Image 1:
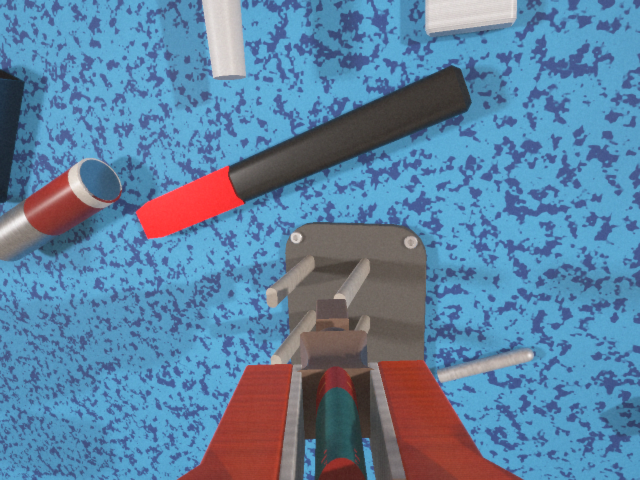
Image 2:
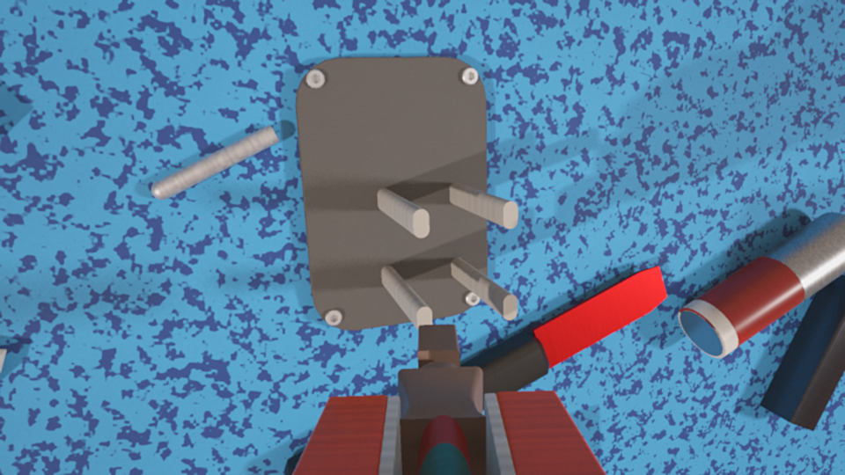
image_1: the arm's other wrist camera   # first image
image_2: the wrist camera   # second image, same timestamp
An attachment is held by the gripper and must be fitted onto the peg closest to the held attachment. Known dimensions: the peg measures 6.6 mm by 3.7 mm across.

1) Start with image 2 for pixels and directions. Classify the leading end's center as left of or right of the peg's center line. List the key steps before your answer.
Leading end at (437, 347), peg at (424, 320)
Gap along the axis ≈ 12.6 mm
Pushed straight on, it lands at (420, 326)
Its miss has a component of 4.2 px left
Scale that way ≈ 4.11 px/mm
Offset = 4.2 / 4.11 = 1.0 mm
So: Left
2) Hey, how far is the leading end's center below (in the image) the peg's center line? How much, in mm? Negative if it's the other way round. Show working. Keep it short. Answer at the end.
Leading end at (437, 347), peg at (424, 320)
Gap along the axis ≈ 12.6 mm
Pushed straight on, it lands at (420, 326)
Its miss has a component of 5.4 px down in the image
Scale that way ≈ 4.01 px/mm
Offset = 5.4 / 4.01 = 1.3 mm
So: 1.3
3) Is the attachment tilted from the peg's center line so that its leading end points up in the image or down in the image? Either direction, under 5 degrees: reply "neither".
neither
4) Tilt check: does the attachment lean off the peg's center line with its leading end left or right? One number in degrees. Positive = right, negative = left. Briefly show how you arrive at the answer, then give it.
Leading end at (437, 347)
30 mm back along its center line: (442, 429)
If it were straight, that would be at (496, 421)
The difference has a component of 52.1 px left
At about 5.91 px/mm, that's 52.1 / 5.91 = 8.8 mm
Its tail end leans asin(8.8 / 30) = 17° that way, so its leading end points right
So: 17
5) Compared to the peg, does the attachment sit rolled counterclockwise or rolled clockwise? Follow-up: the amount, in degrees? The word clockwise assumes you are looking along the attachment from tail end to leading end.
0 degrees
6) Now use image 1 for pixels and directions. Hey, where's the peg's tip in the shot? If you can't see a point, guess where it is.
(339, 303)
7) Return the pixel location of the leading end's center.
(331, 317)
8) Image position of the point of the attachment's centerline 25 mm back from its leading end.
(334, 366)
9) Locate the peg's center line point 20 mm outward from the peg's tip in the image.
(319, 333)
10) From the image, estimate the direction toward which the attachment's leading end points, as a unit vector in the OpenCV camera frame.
[0.00, -0.24, 0.97]
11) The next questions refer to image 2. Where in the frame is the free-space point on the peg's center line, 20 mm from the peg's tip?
(454, 355)
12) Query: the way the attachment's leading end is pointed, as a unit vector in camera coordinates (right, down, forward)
[0.00, -0.24, 0.97]
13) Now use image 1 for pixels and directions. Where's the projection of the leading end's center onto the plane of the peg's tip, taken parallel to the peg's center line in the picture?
(343, 300)
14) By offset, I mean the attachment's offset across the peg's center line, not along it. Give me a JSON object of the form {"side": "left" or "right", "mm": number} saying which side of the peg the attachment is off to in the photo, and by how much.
{"side": "right", "mm": 1.0}
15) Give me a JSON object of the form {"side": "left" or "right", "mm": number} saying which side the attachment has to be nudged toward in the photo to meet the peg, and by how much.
{"side": "left", "mm": 1.0}
